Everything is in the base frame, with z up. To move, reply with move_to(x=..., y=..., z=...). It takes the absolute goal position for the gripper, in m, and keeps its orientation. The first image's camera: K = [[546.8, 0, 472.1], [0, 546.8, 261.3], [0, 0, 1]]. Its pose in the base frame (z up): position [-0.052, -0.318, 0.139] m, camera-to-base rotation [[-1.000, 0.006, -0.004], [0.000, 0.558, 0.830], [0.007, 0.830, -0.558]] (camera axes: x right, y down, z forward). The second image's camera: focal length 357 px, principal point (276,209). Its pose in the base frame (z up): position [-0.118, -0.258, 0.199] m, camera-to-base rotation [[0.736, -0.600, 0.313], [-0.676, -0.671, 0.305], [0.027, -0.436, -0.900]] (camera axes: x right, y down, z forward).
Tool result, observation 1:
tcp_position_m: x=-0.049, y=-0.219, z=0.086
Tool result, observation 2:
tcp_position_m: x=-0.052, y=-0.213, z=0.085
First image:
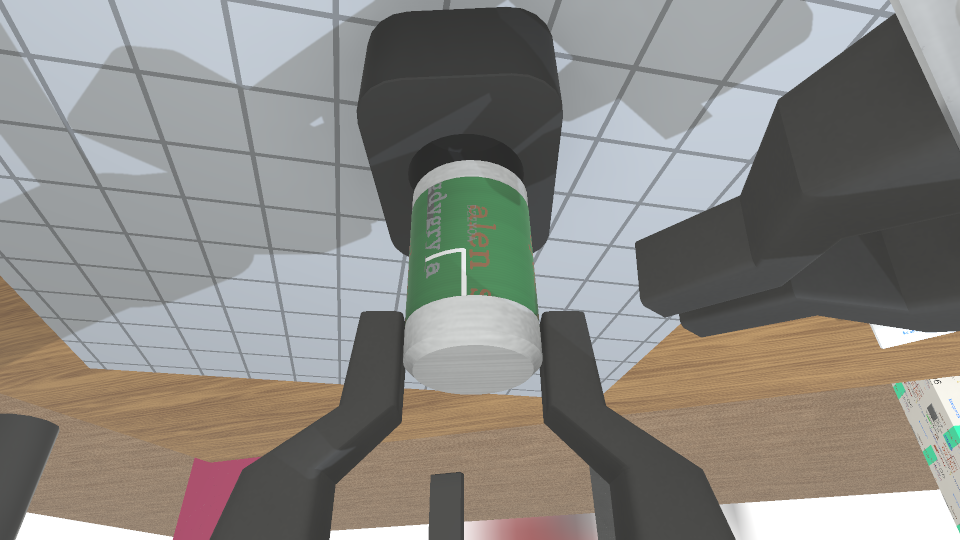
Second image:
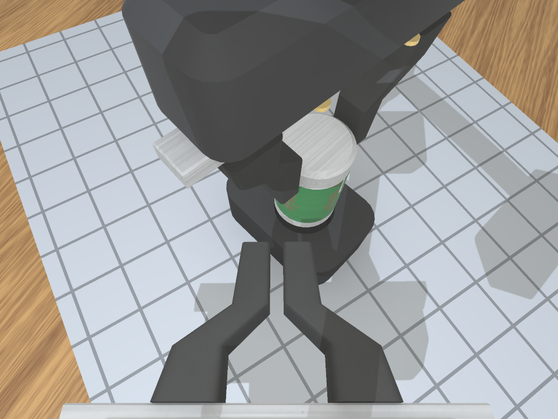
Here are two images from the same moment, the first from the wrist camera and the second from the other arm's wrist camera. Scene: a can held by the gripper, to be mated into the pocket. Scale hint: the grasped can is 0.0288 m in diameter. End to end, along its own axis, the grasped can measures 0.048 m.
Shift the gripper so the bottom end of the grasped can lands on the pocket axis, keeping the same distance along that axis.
move_to(x=-0.051, y=-0.213, z=0.085)
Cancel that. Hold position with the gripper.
move_to(x=-0.052, y=-0.213, z=0.085)
